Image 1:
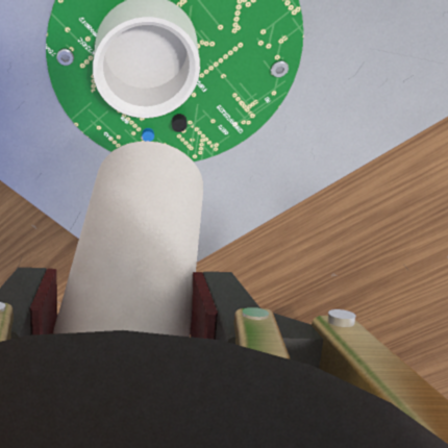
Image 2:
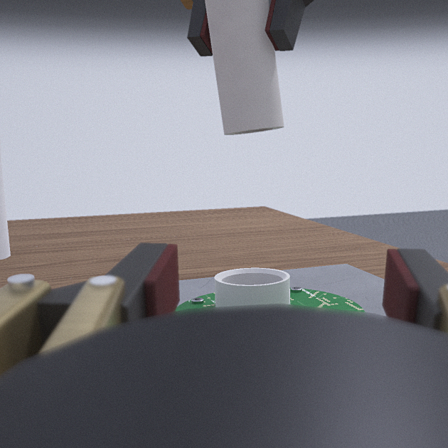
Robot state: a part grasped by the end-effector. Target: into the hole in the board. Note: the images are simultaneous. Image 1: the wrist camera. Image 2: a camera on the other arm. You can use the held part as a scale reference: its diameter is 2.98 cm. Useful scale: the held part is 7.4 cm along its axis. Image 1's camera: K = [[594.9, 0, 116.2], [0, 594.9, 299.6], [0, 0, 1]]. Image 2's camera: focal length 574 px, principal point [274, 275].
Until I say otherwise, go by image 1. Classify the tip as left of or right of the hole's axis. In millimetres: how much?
Right, 0.5 mm
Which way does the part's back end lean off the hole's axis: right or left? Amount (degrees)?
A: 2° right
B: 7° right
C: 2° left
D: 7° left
D
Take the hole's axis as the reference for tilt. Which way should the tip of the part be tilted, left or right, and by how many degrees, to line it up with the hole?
Left, 7 degrees
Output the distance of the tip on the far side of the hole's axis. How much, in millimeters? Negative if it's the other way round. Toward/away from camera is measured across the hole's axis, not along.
-5.2
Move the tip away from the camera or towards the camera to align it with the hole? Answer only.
Away
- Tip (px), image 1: [149, 186]
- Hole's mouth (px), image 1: [146, 70]
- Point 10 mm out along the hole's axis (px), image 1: [146, 85]
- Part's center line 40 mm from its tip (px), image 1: [129, 295]
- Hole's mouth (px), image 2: [252, 276]
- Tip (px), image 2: [254, 131]
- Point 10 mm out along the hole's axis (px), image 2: [251, 257]
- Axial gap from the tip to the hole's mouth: 72.3 mm
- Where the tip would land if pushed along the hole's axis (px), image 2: [256, 274]
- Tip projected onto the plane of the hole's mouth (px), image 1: [147, 56]
